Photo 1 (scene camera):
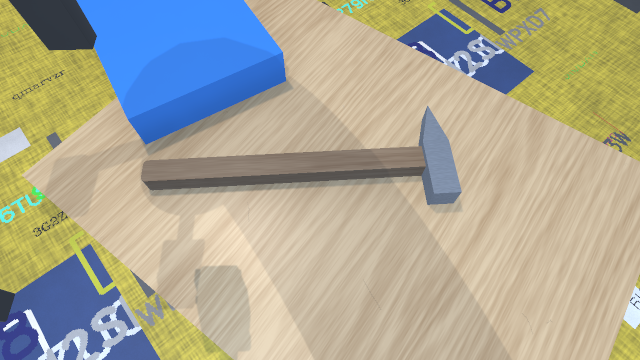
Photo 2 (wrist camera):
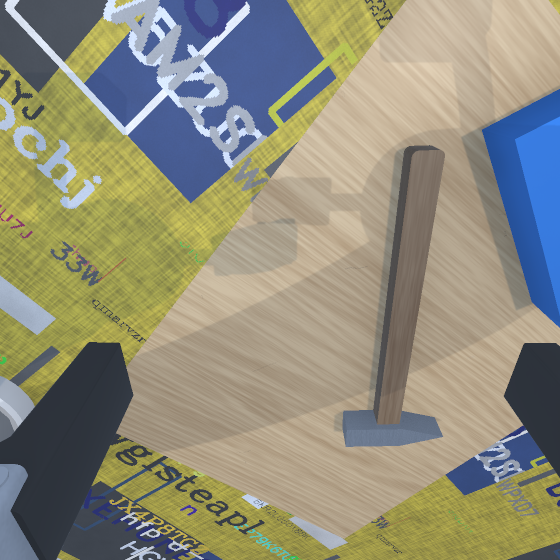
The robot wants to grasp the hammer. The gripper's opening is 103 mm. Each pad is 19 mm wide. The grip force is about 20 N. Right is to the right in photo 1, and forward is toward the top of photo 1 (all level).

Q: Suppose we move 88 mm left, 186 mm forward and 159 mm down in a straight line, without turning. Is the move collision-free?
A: No
